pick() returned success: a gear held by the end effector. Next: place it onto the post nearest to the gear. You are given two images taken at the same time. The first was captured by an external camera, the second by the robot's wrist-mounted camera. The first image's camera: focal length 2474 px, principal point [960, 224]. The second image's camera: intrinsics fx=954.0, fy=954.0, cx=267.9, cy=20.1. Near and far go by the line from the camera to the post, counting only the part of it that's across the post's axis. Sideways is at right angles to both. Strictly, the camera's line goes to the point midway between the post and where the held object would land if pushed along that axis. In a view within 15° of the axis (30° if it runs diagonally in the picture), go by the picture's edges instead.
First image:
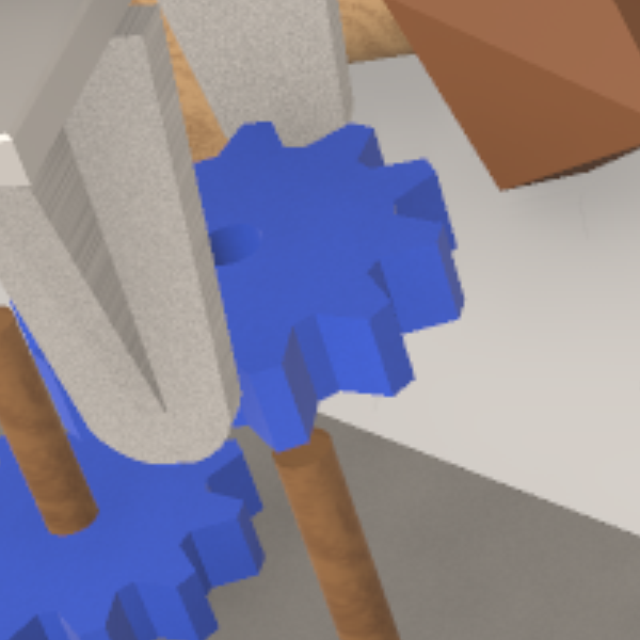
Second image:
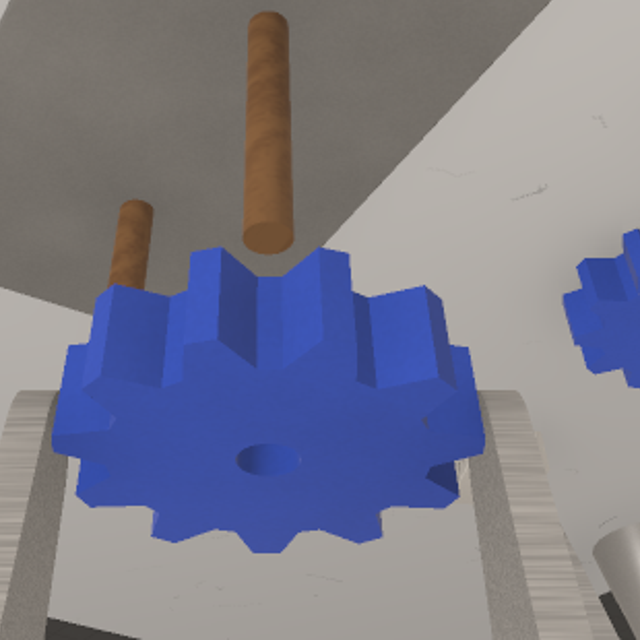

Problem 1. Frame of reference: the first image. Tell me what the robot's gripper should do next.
It's lined up and straight, so slide it straight on.
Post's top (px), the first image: [302, 447]
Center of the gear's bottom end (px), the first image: [256, 320]
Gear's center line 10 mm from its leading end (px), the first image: [234, 257]
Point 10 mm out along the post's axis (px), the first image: [281, 390]
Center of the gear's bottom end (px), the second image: [268, 370]
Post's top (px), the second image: [268, 238]
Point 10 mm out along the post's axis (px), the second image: [268, 295]
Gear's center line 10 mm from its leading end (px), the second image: [268, 444]
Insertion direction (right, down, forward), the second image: [0.00, -0.62, 0.78]
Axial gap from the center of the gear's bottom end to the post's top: 21.6 mm
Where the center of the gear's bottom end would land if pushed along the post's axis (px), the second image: [268, 238]
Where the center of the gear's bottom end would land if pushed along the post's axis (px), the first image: [302, 447]
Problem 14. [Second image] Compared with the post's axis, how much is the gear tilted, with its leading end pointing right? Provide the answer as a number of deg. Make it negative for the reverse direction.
0.0
